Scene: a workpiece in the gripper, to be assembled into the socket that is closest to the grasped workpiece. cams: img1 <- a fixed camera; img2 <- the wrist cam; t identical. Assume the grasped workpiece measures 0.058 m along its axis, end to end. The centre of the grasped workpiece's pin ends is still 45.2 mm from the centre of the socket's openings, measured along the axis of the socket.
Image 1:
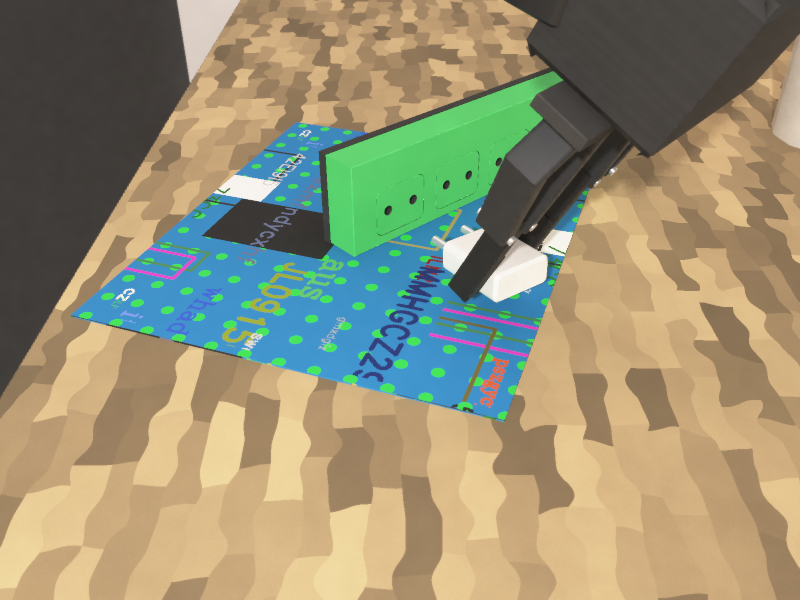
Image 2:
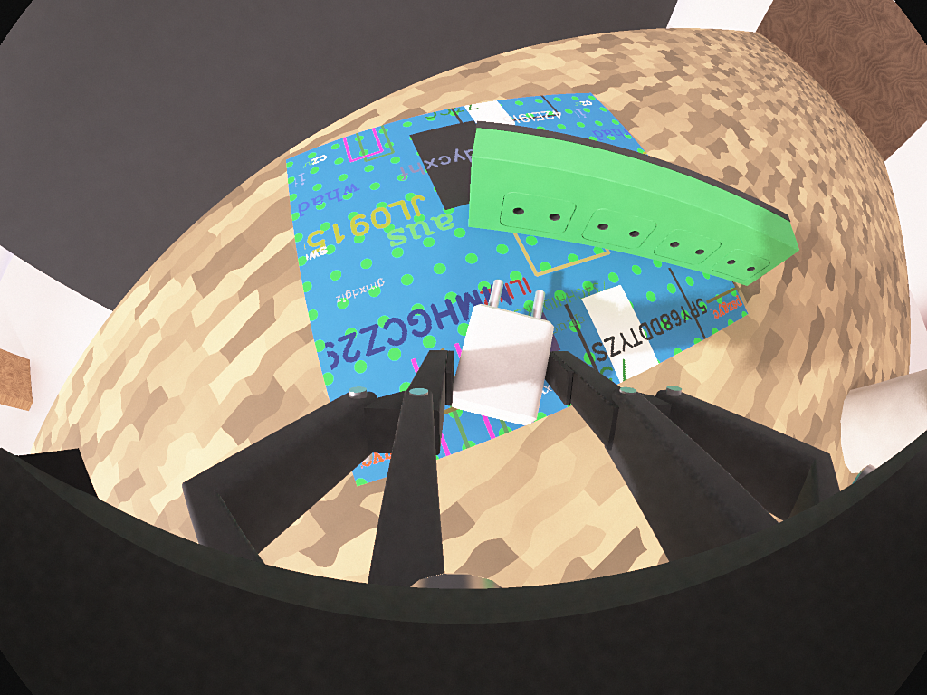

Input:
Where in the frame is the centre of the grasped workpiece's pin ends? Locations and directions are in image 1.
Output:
x=448, y=233

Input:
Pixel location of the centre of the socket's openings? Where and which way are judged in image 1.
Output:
x=400, y=205

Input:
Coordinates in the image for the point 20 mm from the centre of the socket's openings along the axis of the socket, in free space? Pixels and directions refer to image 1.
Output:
x=425, y=217

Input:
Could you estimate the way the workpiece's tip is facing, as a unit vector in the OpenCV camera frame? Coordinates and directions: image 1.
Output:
[-0.57, -0.44, 0.70]

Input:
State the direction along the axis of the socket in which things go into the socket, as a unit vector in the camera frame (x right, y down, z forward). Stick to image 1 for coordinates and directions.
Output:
[-0.67, -0.43, 0.61]

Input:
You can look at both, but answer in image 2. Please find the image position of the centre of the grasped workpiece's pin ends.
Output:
x=520, y=286

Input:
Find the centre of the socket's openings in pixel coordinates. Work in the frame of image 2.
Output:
x=536, y=214

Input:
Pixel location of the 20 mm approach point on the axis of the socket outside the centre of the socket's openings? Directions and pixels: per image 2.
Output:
x=535, y=246

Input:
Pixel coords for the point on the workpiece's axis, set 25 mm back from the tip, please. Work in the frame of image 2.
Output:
x=508, y=338

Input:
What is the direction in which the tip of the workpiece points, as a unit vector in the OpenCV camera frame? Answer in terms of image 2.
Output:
[0.25, -0.92, 0.31]

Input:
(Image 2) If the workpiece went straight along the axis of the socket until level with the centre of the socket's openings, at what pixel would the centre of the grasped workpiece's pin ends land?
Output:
x=524, y=207

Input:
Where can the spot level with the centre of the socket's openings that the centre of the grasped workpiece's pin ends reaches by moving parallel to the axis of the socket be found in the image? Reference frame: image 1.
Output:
x=391, y=203

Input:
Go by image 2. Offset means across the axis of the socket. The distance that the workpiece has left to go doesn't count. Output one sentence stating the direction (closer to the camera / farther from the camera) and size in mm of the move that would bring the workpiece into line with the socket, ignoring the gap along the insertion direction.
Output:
Move it 4.8 mm farther from the camera.

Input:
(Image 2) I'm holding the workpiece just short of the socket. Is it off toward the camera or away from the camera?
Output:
It's off toward the camera.

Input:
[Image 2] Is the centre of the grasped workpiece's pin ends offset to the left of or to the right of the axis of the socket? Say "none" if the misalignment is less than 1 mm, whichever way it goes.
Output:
Left

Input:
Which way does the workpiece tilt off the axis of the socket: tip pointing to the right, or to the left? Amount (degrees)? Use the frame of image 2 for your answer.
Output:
6.9° right

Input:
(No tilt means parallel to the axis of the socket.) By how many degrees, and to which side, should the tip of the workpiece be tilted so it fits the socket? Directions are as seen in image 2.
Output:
6.9° to the left

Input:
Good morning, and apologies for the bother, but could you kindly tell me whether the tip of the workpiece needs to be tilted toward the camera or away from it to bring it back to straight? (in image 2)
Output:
Toward

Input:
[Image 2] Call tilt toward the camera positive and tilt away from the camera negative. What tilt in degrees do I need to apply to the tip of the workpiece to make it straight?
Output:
+3.8°

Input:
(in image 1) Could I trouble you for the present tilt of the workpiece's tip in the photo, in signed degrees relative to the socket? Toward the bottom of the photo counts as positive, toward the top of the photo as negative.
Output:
-2.7°

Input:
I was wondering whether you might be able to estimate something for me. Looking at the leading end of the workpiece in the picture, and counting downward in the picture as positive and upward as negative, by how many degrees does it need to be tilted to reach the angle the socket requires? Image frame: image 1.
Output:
+2.7°
